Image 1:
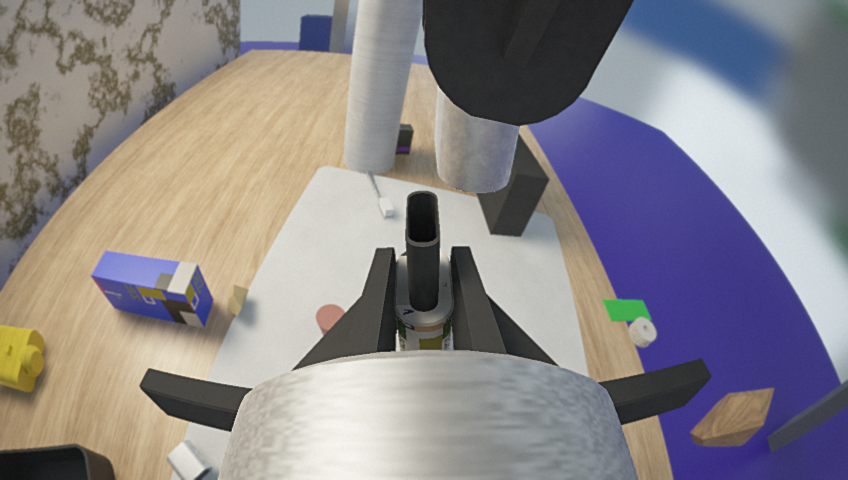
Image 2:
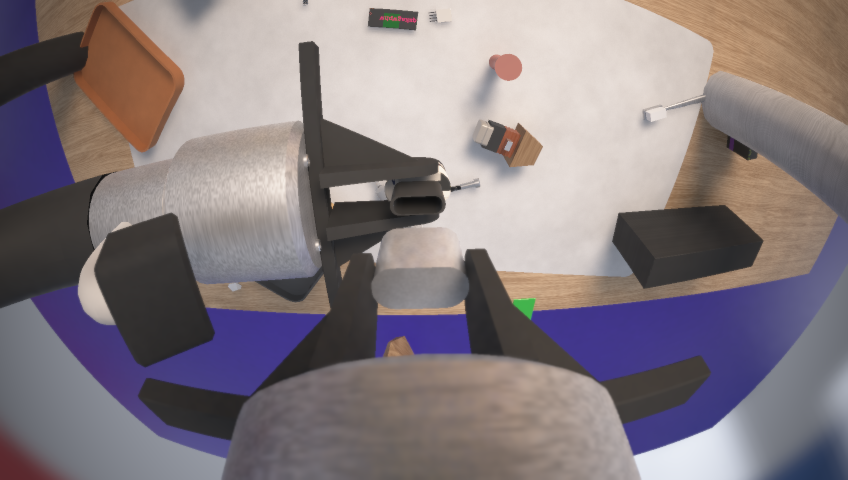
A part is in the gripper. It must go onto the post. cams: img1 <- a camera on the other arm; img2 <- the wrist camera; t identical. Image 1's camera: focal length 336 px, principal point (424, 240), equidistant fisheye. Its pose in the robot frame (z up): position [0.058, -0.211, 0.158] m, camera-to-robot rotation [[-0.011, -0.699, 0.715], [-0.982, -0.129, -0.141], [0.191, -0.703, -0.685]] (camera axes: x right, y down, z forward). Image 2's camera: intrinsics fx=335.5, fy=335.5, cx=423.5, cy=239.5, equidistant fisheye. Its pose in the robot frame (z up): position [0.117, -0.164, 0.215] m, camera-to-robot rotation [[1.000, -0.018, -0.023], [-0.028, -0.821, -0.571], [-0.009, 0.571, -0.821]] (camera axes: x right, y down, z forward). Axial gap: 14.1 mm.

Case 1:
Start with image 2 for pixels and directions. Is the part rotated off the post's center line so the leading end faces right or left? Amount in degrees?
1° right
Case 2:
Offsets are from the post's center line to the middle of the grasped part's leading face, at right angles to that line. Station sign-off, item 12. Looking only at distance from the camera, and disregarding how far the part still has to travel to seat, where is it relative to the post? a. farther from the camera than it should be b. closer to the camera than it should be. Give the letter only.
a
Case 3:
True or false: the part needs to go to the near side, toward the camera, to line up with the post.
True
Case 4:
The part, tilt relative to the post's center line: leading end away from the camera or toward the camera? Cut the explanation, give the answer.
toward
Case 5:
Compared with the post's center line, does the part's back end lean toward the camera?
no
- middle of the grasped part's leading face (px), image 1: (468, 156)
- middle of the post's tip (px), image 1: (422, 215)
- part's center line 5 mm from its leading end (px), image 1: (471, 133)
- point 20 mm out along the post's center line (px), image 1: (421, 129)
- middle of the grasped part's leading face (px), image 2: (420, 245)
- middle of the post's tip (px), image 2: (417, 205)
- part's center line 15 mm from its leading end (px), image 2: (420, 269)
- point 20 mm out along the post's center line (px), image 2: (418, 225)
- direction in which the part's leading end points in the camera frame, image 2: [-0.01, -0.44, 0.90]
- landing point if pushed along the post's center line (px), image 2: (419, 229)
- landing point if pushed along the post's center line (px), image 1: (464, 214)
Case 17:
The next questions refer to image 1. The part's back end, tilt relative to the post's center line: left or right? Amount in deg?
3° right
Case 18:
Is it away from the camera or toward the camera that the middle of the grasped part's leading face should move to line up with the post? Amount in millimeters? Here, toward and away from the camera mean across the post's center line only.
1 mm toward
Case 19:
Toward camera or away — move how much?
1 mm toward the camera.
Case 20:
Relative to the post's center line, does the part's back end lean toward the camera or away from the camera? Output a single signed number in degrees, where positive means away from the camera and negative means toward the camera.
-1
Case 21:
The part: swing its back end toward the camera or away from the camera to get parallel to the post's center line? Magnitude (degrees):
1° away
